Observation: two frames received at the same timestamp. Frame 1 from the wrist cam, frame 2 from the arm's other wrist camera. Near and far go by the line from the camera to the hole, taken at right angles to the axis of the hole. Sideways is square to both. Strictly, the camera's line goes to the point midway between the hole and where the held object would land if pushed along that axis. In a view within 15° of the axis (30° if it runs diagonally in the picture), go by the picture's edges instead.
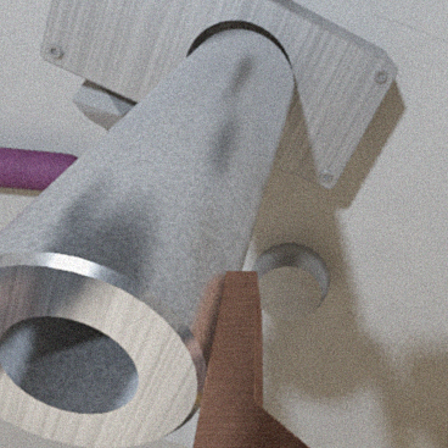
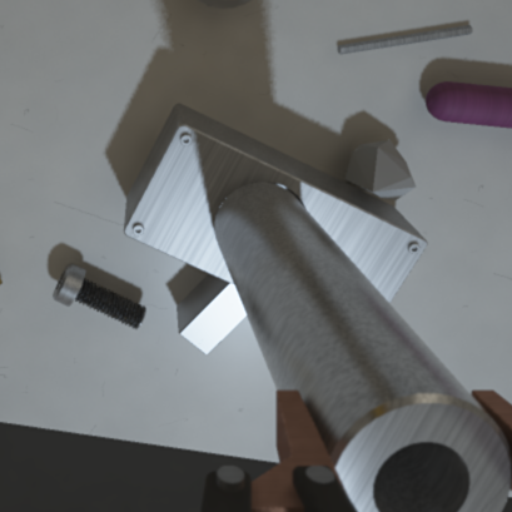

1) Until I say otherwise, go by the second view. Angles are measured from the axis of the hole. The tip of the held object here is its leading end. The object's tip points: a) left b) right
a
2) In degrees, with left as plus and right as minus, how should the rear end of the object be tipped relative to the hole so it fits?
+4°
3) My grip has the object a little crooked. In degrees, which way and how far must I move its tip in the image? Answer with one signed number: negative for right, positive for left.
-4°
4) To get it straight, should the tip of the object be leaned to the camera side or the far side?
Lean it 3° to the camera side.
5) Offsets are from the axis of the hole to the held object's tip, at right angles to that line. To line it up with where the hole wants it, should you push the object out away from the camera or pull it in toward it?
Push out
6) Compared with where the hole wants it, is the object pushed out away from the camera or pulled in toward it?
Pulled in
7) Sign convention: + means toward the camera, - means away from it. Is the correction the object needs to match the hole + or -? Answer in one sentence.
The correction is -.
